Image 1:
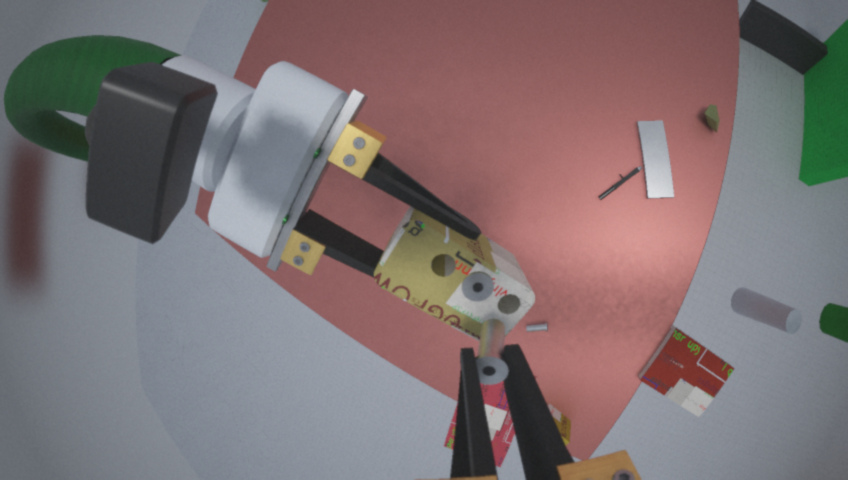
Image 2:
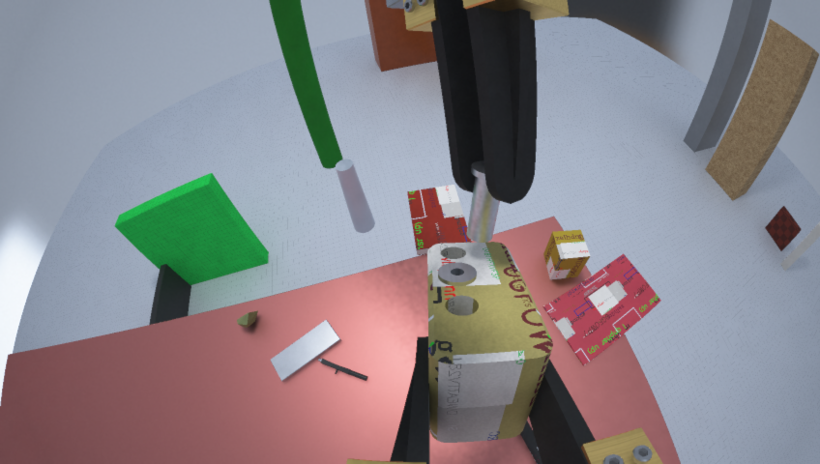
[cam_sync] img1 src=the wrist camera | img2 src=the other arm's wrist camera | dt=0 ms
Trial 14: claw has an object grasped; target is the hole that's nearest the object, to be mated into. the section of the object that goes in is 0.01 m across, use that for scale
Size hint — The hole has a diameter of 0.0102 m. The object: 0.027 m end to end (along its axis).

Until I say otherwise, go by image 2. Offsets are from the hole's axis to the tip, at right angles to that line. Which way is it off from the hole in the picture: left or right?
Right
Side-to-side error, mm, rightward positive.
9.9 mm
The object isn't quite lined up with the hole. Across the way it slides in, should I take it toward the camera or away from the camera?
away
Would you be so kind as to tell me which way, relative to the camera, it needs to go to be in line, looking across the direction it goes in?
Away from the camera
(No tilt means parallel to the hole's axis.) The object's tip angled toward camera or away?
away
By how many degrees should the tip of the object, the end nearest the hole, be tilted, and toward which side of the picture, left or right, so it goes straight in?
6° to the right
